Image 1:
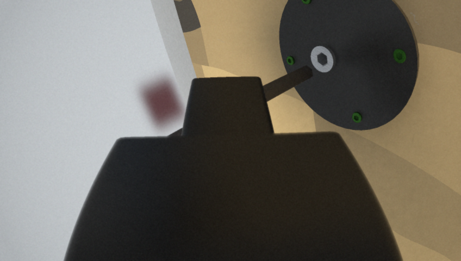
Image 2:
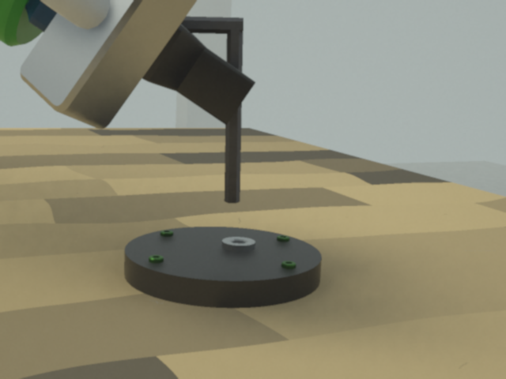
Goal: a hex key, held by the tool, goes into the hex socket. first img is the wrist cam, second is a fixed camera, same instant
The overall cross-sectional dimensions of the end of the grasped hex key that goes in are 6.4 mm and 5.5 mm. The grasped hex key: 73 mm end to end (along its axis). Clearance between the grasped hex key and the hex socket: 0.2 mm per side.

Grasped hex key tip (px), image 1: (307, 71)
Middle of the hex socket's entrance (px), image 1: (321, 59)
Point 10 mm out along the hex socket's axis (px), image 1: (310, 63)
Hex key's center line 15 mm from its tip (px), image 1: (285, 83)
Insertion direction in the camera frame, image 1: [0.83, -0.45, 0.32]
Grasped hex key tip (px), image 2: (232, 202)
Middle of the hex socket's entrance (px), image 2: (238, 241)
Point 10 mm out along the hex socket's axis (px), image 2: (239, 217)
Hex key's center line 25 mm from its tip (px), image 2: (233, 140)
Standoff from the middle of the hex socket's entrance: 16.2 mm
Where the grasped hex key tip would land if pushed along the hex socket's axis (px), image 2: (230, 240)
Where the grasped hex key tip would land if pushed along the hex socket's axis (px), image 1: (326, 63)
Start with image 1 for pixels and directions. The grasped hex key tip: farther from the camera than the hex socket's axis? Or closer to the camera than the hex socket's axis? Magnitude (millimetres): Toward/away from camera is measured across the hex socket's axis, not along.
1.9 mm closer
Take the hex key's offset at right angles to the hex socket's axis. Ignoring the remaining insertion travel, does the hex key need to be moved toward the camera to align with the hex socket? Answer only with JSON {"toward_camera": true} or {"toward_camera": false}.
{"toward_camera": false}
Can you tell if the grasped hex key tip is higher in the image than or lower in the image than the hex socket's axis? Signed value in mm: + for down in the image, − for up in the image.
+2.9
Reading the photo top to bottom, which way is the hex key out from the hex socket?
Toward the bottom
